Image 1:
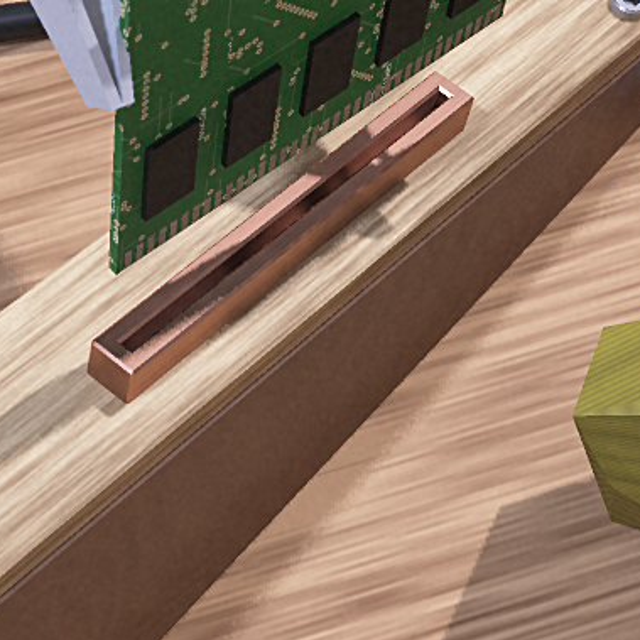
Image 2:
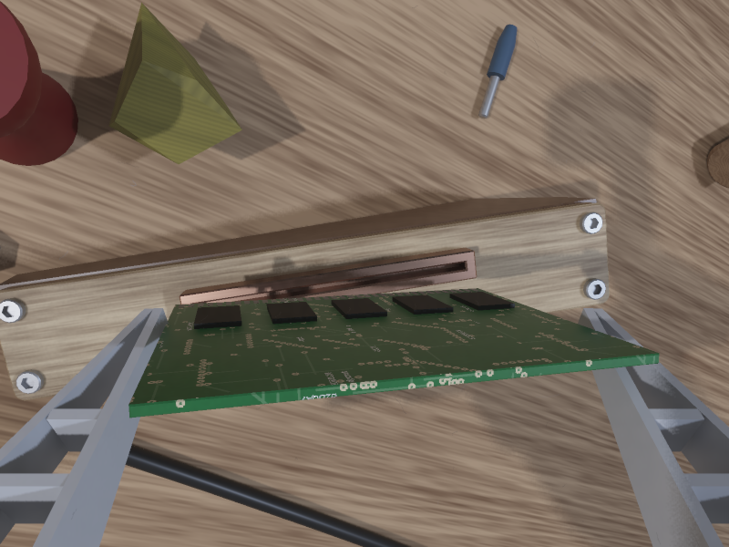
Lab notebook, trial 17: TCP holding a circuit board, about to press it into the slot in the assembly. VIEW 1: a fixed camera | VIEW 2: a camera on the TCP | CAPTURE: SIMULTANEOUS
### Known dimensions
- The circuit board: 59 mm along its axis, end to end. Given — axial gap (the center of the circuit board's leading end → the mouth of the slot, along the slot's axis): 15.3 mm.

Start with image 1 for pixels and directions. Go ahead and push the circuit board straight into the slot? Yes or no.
No. Swing the circuit board's rear end 3° to the right and 7° further from the camera, pivoting on its leading end. Turn it 8° anticlockwise, as seen from its rear end. Then slide it straight in.
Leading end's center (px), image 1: [313, 137]
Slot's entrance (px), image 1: [294, 211]
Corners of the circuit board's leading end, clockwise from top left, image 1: [117, 262], [486, 15], [494, 22], [124, 270]
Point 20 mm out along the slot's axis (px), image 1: [320, 113]
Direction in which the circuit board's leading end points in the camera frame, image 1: [-0.07, 0.48, 0.87]
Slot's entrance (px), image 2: [333, 286]
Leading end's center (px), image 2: [337, 298]
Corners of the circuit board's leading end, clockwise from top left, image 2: [182, 304], [472, 288], [472, 294], [182, 311]
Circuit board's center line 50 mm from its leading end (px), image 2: [406, 360]
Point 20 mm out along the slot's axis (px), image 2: [338, 303]
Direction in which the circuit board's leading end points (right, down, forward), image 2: [-0.25, -0.14, 0.96]
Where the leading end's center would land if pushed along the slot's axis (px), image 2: [333, 286]
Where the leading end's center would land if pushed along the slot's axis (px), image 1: [294, 211]

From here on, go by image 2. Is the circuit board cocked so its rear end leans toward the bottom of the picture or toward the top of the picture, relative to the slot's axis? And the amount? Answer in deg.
Up, 1°
